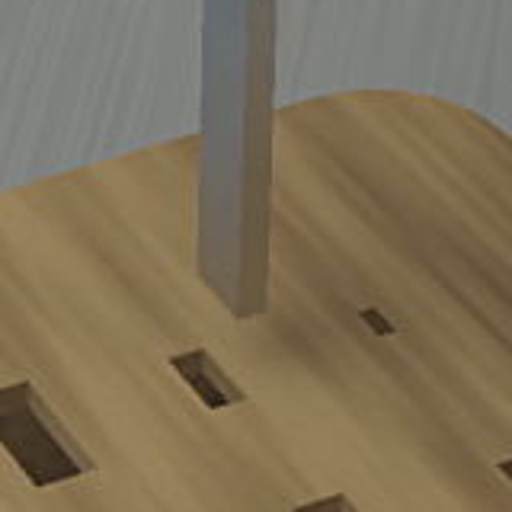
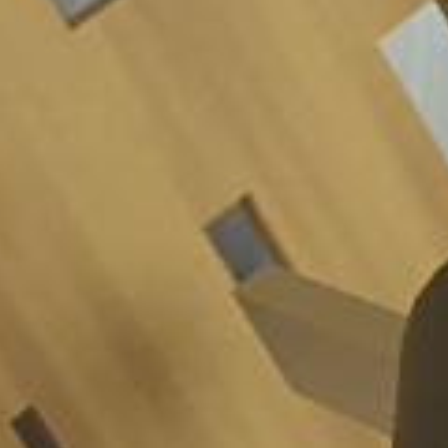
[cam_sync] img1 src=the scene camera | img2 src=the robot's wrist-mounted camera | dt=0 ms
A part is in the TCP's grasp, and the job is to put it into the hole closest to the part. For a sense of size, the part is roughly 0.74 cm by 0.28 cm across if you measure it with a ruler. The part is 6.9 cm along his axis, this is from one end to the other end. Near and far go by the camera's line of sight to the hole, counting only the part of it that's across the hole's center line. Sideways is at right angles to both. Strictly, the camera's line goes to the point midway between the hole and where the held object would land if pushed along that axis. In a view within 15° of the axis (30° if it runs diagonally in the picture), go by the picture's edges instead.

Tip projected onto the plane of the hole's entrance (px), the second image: (230, 306)
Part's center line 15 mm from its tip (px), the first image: (235, 152)
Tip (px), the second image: (278, 326)
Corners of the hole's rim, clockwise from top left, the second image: (204, 229), (248, 195), (311, 299), (269, 333)
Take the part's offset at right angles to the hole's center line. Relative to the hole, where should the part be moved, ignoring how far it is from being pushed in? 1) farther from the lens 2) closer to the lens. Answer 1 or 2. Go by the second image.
1
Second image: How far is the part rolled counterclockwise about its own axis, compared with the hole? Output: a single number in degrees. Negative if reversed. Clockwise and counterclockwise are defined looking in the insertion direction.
0
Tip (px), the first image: (231, 295)
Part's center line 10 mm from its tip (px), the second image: (349, 356)
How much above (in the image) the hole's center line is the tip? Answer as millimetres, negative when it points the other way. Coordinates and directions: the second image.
-3.0
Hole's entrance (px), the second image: (258, 264)
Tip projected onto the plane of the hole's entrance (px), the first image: (230, 361)
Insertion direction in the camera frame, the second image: [-0.47, 0.04, 0.88]
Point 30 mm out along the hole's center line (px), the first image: (209, 89)
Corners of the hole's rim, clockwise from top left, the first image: (168, 357), (202, 346), (246, 396), (211, 407)
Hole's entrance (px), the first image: (207, 376)
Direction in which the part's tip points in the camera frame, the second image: [-0.46, 0.04, 0.89]
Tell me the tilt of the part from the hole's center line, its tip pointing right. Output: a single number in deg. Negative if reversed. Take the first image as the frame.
-1
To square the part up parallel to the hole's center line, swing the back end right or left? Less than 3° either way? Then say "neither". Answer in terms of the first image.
neither
